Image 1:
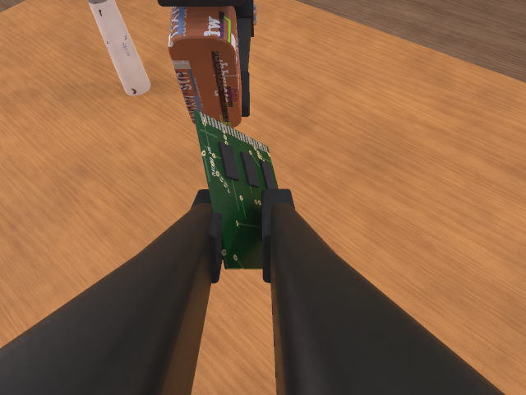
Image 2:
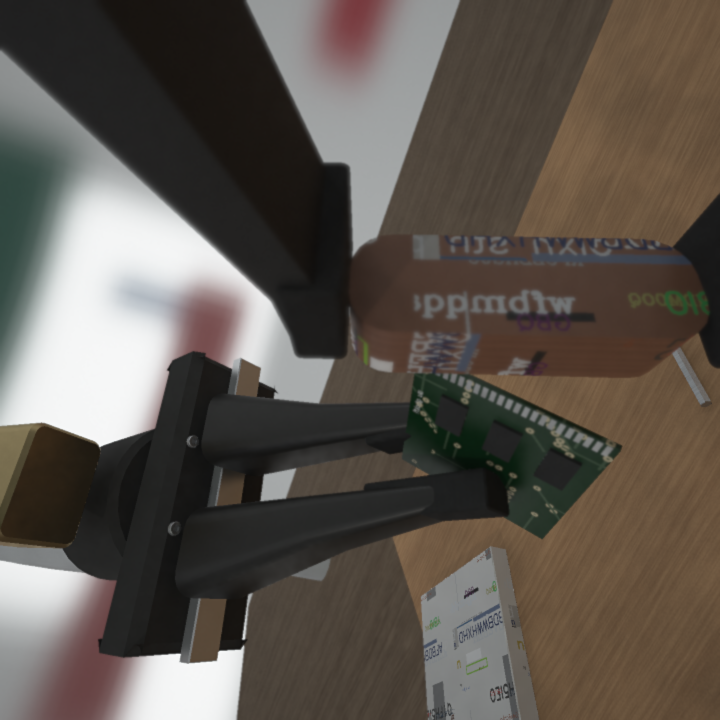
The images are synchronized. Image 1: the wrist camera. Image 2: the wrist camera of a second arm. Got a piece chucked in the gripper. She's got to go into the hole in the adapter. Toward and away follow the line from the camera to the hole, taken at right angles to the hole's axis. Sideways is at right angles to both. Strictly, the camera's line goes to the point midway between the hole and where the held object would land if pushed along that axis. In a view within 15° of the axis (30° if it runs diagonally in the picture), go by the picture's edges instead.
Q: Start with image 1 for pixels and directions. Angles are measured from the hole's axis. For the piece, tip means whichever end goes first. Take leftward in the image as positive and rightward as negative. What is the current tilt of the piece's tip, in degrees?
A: 12.3°
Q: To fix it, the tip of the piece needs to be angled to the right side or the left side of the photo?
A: It needs to be angled to the right side.
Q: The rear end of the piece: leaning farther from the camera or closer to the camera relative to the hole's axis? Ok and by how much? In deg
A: closer, 1.3 degrees
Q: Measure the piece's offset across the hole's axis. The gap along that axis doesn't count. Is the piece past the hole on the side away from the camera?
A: Yes
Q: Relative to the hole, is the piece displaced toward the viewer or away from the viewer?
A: Away from the viewer
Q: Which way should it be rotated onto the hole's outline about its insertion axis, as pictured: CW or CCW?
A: CW
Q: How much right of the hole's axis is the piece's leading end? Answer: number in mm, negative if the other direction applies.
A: 5.4
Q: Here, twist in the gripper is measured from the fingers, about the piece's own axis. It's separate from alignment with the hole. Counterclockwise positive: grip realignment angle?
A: -31.3°
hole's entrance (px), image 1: (221, 92)
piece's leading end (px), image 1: (234, 130)
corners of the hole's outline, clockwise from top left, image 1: (210, 52), (218, 52), (229, 123), (223, 123)
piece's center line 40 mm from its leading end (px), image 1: (258, 230)
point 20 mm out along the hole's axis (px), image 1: (220, 140)
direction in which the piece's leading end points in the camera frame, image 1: [-0.23, -0.93, 0.29]
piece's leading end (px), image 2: (512, 396)
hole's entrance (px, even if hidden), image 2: (505, 346)
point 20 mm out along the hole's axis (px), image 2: (483, 386)
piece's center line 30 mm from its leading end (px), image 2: (484, 459)
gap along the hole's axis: 13.7 mm
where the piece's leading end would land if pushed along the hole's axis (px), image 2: (531, 369)
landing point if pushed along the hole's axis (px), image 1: (235, 99)
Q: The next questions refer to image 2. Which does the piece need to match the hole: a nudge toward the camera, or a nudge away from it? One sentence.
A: It needs a nudge away from the camera.
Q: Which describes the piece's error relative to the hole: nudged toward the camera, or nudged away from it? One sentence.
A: It's nudged toward the camera.
